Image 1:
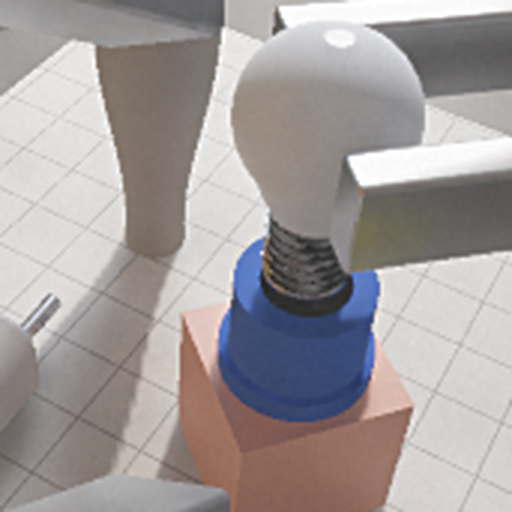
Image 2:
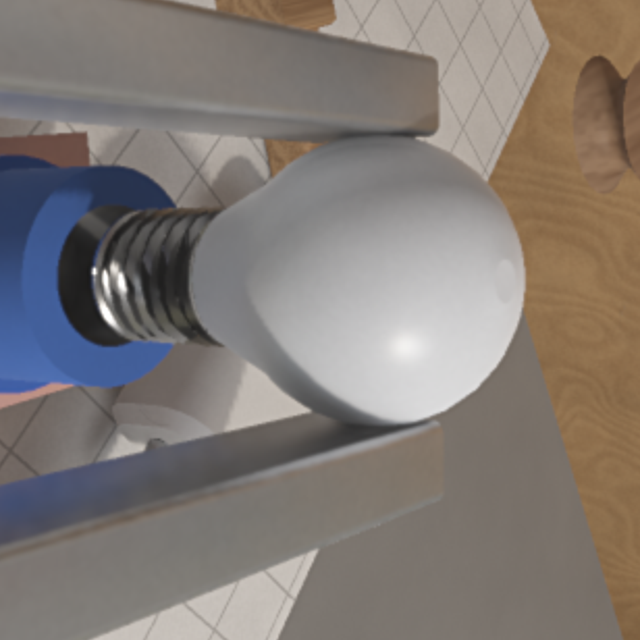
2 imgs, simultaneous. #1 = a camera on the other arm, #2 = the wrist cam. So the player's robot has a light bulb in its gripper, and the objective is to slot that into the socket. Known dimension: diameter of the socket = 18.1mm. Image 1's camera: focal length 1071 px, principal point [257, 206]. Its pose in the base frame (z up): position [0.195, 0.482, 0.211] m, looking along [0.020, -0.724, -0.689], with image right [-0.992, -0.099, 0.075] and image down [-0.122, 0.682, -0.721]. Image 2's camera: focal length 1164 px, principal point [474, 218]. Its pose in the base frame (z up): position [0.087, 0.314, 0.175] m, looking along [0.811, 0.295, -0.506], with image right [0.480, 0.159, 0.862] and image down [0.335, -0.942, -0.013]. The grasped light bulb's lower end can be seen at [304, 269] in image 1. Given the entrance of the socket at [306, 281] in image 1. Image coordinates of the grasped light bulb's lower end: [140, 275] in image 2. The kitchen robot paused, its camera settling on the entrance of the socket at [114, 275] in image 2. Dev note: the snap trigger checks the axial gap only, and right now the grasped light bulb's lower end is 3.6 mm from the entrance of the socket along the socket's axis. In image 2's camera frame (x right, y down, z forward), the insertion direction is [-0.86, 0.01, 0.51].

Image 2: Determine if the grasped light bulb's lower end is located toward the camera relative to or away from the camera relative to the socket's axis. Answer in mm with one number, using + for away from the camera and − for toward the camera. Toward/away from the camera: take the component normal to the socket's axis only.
0.9
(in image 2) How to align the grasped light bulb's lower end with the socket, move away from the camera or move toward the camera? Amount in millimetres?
toward, 0.9 mm
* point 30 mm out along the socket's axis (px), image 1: [325, 163]
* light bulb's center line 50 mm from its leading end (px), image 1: [337, 50]
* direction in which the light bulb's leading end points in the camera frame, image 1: [-0.07, 0.72, 0.69]
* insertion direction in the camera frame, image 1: [-0.07, 0.72, 0.69]
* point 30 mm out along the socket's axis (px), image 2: [301, 278]
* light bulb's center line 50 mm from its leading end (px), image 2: [485, 280]
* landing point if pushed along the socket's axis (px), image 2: [120, 274]
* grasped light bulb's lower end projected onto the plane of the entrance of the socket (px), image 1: [302, 282]
